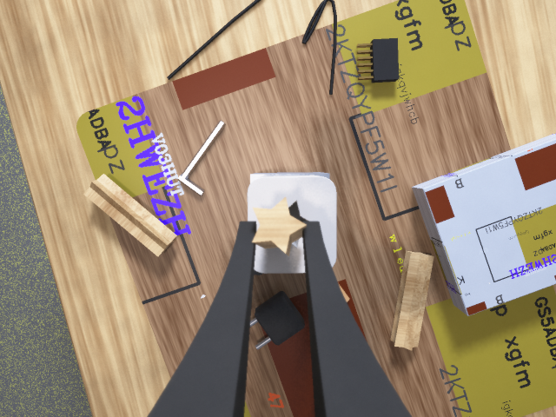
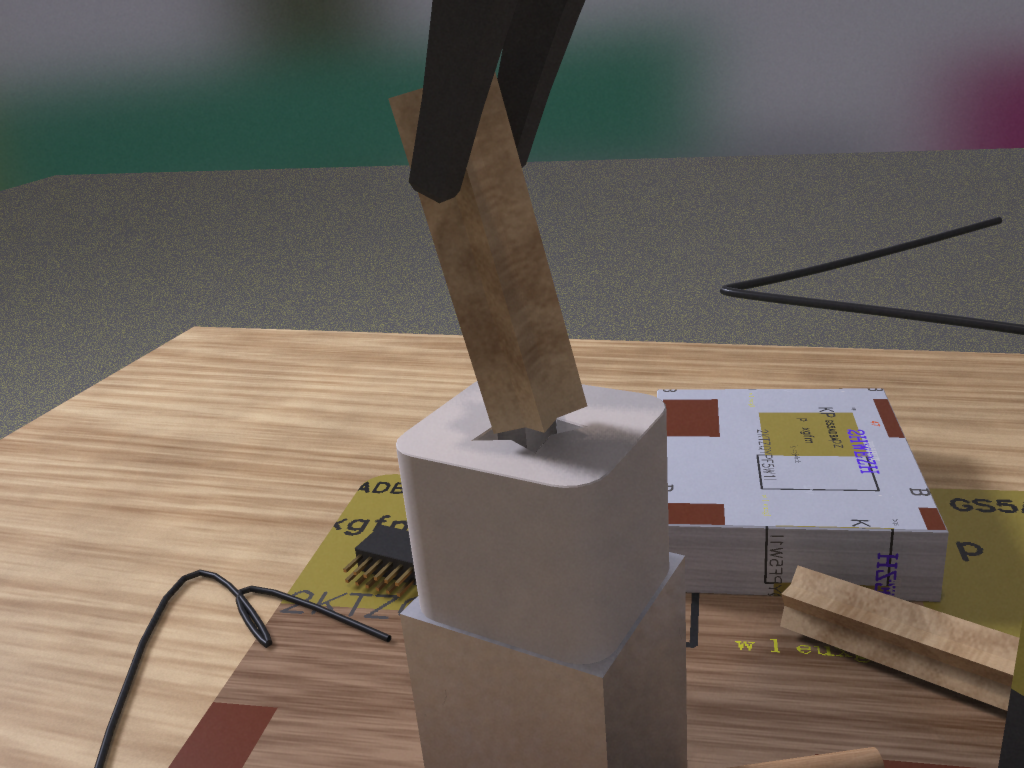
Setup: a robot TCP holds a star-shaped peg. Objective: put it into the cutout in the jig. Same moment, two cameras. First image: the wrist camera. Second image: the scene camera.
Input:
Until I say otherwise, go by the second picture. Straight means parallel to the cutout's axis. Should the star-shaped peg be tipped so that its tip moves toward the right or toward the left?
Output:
Its tip should move toward the left.

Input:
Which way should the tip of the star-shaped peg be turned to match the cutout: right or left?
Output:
Left

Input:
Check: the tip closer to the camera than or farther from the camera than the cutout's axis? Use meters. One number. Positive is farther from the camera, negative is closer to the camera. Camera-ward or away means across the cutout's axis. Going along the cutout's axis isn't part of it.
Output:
-0.0063

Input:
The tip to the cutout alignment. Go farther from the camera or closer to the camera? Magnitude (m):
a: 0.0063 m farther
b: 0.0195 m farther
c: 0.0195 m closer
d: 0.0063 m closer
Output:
a

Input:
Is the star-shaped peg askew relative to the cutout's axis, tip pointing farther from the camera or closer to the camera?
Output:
Closer

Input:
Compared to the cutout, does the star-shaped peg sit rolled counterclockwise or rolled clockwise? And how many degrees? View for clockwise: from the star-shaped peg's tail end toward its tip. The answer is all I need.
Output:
Clockwise, 1°
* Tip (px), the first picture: (282, 236)
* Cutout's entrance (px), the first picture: (289, 224)
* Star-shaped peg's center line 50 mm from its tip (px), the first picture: (279, 229)
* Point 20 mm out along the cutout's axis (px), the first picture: (289, 229)
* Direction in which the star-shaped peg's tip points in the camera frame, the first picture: [0.04, 0.13, 0.99]
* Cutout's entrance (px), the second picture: (527, 425)
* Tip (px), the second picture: (539, 414)
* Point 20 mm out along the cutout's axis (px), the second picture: (520, 348)
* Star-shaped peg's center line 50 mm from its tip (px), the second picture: (477, 205)
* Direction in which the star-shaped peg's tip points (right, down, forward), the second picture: [0.27, 0.91, 0.31]
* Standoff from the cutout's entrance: 0.0055 m
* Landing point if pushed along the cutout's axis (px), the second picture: (540, 436)
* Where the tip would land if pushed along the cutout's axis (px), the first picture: (282, 234)

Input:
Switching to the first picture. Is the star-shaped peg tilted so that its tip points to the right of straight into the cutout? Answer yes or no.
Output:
yes

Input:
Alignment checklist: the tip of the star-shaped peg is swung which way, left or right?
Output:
right
